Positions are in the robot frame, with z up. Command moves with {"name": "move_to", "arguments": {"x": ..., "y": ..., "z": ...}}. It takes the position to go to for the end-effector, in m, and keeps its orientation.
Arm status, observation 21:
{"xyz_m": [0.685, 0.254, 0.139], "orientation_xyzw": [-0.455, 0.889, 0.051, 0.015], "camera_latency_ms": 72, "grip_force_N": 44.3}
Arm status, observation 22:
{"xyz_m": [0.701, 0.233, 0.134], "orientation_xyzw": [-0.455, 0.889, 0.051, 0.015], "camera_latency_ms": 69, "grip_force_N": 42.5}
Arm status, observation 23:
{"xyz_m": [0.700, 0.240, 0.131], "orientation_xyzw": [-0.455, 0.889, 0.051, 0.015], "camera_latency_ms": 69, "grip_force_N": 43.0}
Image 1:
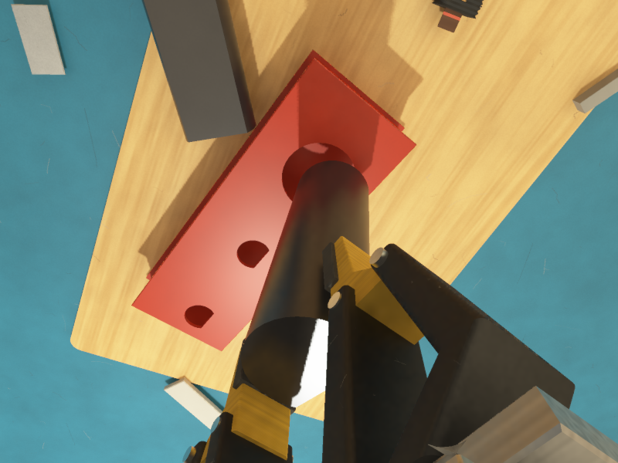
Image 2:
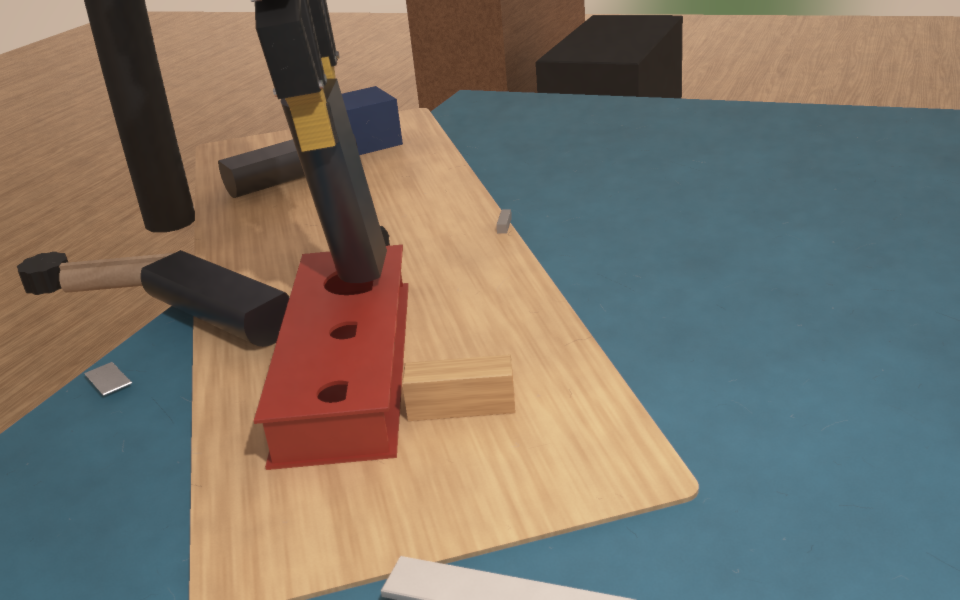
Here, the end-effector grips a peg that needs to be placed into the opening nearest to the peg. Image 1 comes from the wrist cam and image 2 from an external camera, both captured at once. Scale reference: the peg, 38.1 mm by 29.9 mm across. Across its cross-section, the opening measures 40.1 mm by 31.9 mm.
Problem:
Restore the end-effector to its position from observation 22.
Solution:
{"name": "move_to", "arguments": {"x": 0.701, "y": 0.233, "z": 0.134}}
